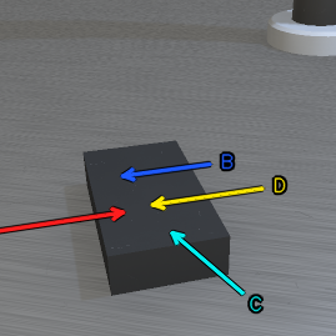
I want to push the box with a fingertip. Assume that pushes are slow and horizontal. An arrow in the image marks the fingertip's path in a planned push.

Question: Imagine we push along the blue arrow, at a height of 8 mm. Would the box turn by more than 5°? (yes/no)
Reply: yes
